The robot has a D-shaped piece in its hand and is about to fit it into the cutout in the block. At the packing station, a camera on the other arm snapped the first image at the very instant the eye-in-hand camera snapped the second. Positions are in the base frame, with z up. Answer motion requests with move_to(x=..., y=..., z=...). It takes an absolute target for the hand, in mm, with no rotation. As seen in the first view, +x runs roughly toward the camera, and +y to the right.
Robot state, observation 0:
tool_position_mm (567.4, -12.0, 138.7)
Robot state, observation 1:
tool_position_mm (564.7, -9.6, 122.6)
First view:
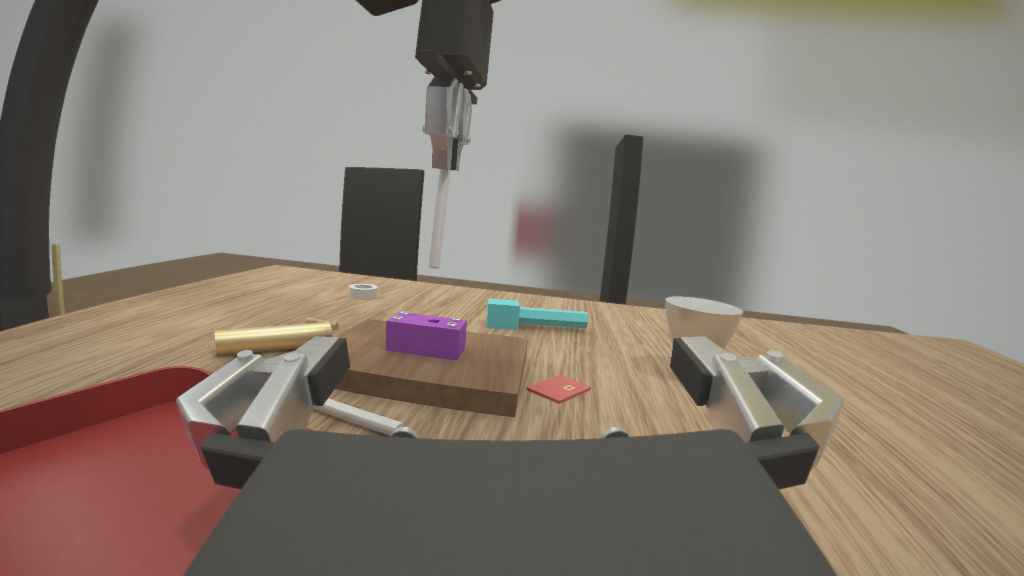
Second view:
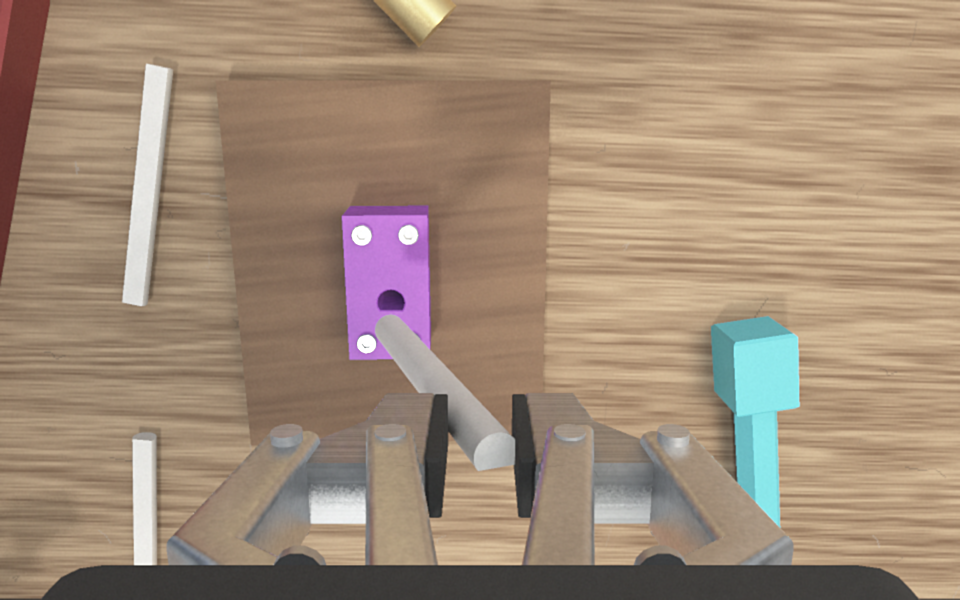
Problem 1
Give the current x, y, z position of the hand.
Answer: (564.7, -9.6, 122.6)
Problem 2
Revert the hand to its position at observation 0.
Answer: move_to(x=567.4, y=-12.0, z=138.7)
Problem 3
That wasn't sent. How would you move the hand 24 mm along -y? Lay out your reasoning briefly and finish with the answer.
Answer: Now at (564.7, -9.6, 122.6)
Move by (0.0, -24.0, 0.0)
x: 564.7 + 0.0 = 564.7
y: -9.6 - 24.0 = -33.6
z: 122.6 + 0.0 = 122.6
Final answer: move_to(x=564.7, y=-33.6, z=122.6)
